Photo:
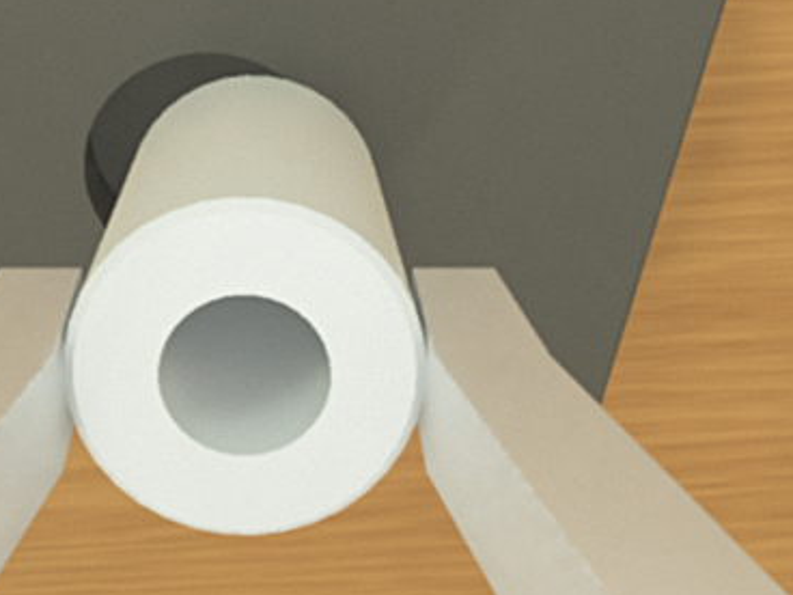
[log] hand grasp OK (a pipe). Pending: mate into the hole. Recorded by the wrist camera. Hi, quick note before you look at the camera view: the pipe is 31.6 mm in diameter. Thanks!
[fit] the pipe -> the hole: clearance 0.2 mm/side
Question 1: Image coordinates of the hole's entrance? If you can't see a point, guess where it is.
(207,169)

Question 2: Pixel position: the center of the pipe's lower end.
(253,198)

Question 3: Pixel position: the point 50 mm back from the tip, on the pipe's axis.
(246,341)

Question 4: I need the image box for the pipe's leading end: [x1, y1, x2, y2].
[129, 76, 377, 315]

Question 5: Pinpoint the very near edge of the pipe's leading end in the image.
(250,76)

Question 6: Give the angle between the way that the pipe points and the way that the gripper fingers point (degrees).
6.1°

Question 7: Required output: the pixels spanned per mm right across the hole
7.7

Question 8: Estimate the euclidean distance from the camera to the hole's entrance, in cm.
17.9 cm

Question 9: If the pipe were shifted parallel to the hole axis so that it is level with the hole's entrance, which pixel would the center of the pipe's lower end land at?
(252,181)

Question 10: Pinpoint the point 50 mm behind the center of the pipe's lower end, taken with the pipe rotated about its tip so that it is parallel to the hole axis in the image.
(270,428)

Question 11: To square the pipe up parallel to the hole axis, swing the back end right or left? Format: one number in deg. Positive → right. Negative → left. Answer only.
+2.3

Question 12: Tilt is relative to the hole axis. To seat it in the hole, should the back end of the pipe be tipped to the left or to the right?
right

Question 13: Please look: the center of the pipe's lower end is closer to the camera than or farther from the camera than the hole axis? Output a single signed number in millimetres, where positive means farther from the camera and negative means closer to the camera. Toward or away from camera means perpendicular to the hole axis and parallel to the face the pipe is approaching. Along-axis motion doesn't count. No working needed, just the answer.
+2

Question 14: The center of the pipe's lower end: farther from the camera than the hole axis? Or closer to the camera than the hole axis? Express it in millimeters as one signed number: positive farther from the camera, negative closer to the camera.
+2

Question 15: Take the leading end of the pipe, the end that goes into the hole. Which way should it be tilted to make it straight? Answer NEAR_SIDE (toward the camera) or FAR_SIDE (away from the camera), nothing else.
NEAR_SIDE

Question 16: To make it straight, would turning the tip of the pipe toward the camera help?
Yes
